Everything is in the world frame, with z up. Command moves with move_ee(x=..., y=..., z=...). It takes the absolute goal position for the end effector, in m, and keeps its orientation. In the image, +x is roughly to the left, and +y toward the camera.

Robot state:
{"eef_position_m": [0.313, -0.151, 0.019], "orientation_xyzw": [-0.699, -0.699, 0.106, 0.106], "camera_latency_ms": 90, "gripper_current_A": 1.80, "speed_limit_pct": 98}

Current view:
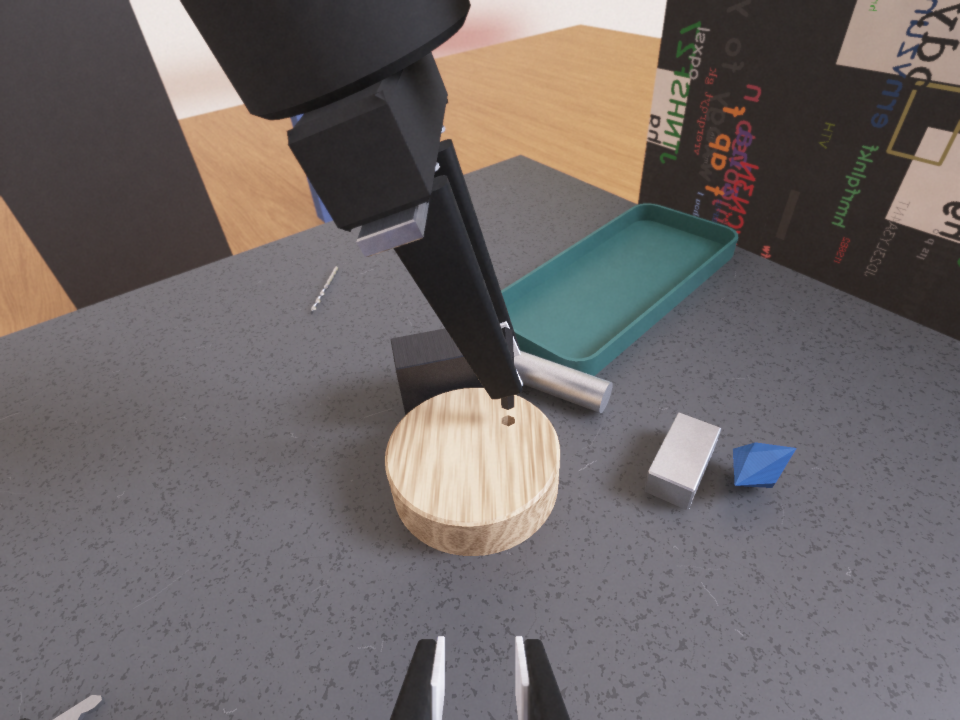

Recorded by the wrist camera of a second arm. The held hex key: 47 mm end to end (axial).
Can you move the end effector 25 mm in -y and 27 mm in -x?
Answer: move_ee(x=0.286, y=-0.176, z=0.019)
